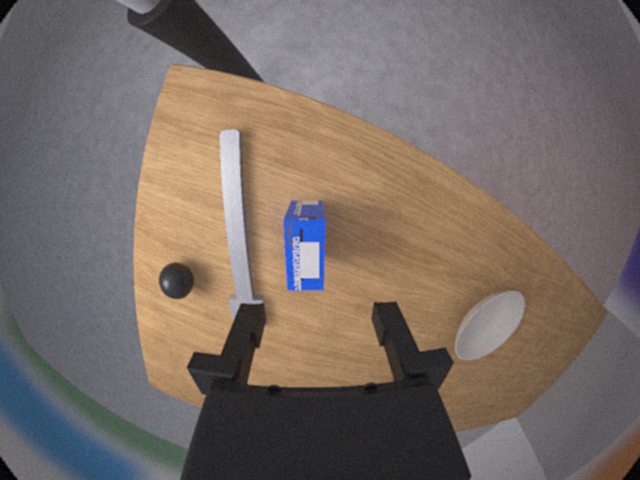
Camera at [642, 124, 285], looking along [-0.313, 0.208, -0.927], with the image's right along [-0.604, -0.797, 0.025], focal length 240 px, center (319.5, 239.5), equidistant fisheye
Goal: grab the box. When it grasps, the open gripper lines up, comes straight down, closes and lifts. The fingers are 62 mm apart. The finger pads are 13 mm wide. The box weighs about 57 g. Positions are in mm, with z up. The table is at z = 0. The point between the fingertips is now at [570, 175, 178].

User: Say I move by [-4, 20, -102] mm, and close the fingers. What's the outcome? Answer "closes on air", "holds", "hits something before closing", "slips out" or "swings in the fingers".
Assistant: holds

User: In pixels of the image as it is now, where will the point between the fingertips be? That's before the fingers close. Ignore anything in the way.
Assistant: [302, 257]

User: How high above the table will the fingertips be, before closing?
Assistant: 76 mm
